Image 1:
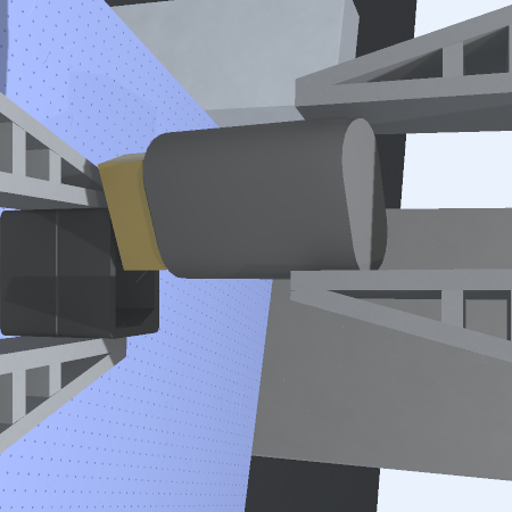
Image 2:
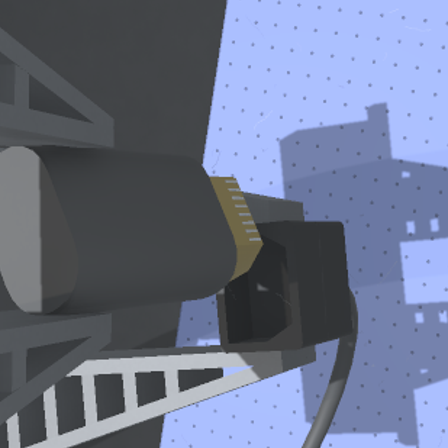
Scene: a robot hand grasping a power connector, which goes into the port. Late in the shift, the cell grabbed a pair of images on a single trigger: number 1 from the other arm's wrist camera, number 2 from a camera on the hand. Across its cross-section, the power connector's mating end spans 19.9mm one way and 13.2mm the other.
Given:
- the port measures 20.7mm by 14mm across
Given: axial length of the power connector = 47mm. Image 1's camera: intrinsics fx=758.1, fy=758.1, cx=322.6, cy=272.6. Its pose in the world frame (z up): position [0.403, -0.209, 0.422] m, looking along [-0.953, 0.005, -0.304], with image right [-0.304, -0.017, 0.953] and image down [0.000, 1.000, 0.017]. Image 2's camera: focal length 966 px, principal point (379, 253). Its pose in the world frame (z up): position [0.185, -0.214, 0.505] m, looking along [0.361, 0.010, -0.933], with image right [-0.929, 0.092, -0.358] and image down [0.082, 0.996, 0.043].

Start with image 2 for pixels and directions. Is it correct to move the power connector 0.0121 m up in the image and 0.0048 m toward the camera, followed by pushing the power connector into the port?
No. That move goes the wrong way. Swing the power connector's tail end 7° toward the camera, pivoting on its tip. Turn it 21° clockwise, as seen from its tail end. Move the power connector 0.0121 m down in the image and 0.0048 m toward the camera. Then push it straight in.
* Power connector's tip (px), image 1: (132, 208)
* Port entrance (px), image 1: (136, 273)
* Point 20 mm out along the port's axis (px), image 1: (230, 273)
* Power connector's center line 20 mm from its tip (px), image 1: (222, 204)
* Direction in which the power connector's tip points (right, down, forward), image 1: [-0.91, 0.00, 0.42]
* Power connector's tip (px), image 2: (224, 226)
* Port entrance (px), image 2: (255, 287)
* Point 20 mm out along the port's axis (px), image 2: (200, 294)
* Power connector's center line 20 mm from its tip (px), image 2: (153, 227)
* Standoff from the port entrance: 0.0019 m
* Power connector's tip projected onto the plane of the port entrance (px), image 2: (229, 226)
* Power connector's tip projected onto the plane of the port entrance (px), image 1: (123, 208)
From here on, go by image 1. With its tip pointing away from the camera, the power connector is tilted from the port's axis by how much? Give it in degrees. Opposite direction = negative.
7
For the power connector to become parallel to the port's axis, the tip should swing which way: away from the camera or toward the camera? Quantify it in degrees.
7° toward
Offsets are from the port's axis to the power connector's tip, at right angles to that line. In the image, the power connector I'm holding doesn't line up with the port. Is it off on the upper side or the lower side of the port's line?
upper
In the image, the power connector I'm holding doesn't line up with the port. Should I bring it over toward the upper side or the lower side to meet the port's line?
lower
